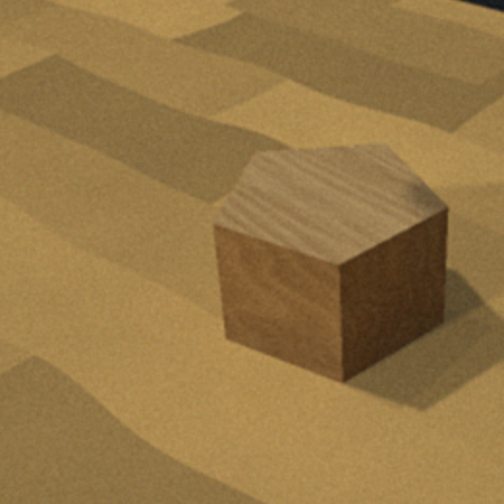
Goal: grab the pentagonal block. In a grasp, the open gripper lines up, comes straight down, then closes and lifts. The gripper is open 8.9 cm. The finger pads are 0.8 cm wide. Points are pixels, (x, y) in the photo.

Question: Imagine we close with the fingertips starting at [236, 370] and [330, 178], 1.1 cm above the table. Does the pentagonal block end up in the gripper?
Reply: Yes.
